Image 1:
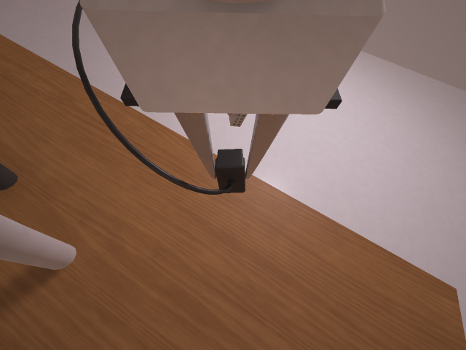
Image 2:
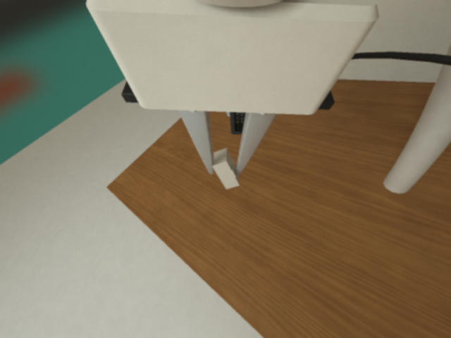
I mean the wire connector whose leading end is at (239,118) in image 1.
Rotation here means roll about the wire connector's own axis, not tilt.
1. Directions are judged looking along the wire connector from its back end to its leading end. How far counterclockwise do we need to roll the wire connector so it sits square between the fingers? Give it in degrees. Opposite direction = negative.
-25

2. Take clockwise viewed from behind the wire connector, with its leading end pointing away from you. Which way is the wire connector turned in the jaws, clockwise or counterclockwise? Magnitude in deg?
25° counterclockwise

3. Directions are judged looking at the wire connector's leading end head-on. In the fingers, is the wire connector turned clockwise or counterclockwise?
Clockwise
